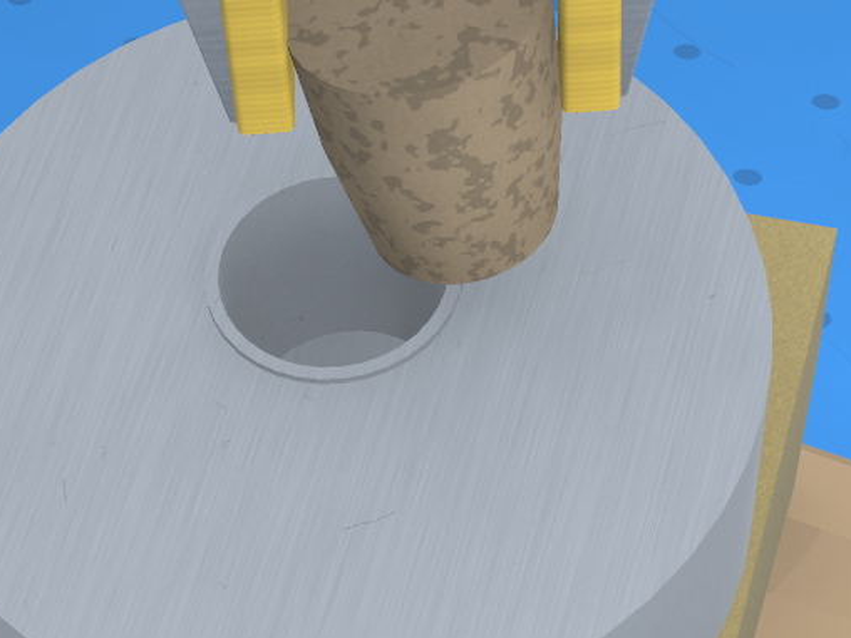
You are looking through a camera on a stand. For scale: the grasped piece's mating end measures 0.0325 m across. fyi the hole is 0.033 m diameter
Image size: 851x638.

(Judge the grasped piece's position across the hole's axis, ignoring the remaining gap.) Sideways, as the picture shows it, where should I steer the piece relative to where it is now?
Further left

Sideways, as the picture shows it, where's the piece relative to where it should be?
Too far right

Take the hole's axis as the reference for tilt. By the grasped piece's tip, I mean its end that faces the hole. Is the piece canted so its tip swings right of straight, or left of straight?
Right

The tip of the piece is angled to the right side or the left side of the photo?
It is angled to the right side.

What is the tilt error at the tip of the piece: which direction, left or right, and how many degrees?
Right, 6°

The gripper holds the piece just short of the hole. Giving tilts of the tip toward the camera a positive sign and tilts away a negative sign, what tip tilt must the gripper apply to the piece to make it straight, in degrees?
-7°
